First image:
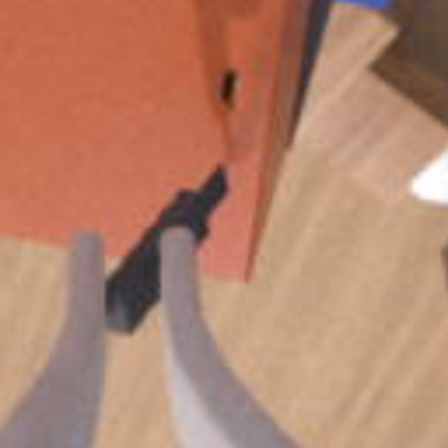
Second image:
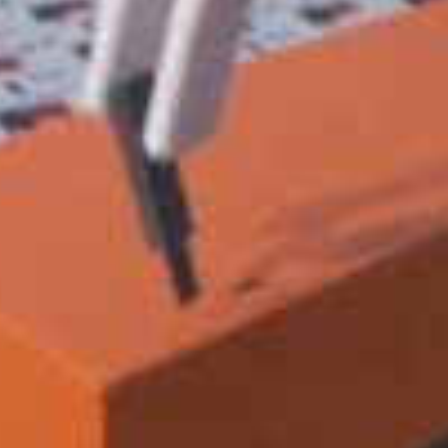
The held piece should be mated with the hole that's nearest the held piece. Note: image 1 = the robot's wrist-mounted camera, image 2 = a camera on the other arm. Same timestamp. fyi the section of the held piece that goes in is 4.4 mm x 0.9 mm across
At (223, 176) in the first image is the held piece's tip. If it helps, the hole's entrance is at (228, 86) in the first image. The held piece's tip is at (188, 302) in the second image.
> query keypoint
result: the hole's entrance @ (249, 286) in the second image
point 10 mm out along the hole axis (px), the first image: (213, 126)
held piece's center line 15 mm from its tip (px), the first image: (168, 244)
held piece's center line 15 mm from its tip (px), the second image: (157, 188)
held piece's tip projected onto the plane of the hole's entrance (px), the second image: (188, 319)
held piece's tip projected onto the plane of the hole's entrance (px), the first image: (226, 166)

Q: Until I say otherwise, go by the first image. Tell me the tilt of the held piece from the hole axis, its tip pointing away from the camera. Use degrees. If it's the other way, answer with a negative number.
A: -8.8

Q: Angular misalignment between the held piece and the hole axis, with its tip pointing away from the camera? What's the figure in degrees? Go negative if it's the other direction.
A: -8.8

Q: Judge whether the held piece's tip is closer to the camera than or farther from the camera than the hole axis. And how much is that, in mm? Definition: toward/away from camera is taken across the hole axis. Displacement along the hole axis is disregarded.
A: 10.6 mm farther

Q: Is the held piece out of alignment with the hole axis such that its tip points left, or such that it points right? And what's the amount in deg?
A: 12.9° right

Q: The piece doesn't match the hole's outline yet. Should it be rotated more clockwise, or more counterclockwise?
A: It should be rotated more clockwise.

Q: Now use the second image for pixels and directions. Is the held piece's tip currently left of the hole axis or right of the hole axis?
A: left

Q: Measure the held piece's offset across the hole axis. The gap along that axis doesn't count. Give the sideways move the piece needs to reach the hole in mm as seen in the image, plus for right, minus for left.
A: +7.4 mm

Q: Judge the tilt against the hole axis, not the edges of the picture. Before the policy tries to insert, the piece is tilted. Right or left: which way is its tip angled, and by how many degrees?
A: Right, 14.2 degrees

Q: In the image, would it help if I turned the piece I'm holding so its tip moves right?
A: No
